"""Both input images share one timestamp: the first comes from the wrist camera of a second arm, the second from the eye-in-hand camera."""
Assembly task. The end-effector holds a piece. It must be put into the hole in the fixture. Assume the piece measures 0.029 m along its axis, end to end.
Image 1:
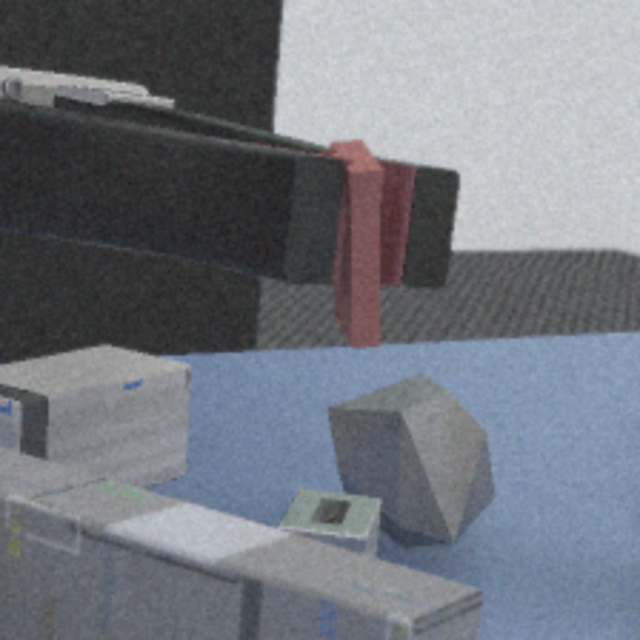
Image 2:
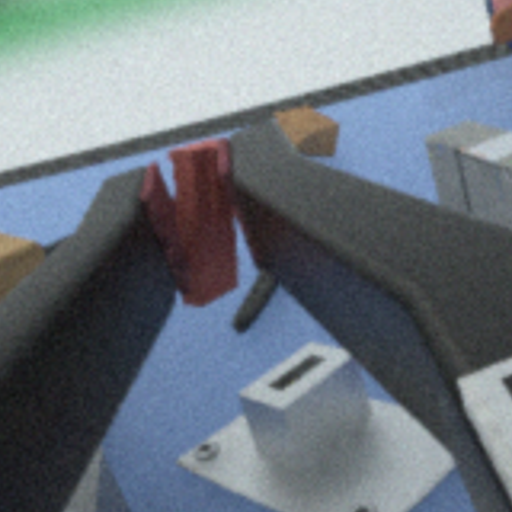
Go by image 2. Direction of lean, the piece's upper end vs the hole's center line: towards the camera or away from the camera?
away
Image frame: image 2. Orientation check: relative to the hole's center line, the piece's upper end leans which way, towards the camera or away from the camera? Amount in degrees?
away, 4 degrees
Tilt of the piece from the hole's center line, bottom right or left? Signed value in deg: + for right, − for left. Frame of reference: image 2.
-13
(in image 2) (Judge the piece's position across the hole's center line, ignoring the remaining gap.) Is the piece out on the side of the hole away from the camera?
No
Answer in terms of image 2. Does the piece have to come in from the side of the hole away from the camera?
No
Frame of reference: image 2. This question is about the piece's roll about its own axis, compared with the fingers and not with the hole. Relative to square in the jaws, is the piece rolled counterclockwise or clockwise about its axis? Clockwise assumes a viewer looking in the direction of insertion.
clockwise
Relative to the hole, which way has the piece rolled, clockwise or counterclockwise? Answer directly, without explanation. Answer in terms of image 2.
counterclockwise
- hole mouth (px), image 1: (331, 511)
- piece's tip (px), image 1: (356, 332)
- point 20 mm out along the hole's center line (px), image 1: (343, 385)
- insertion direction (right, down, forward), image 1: [-0.10, 0.94, 0.34]
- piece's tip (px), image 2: (211, 296)
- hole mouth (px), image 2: (297, 372)
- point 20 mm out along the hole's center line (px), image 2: (272, 287)
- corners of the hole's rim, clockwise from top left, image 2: (266, 386), (311, 354), (327, 358), (282, 391)
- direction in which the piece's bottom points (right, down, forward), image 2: [0.06, 1.00, 0.04]
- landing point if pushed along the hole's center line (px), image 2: (247, 408)
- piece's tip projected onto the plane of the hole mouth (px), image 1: (341, 487)
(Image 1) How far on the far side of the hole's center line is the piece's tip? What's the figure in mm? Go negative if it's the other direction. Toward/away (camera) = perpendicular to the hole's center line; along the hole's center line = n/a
14
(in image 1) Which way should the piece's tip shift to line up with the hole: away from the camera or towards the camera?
towards
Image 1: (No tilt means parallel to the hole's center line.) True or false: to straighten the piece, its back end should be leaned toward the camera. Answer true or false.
false
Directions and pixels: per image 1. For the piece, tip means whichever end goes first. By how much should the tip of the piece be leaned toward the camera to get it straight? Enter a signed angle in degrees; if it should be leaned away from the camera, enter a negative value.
13°
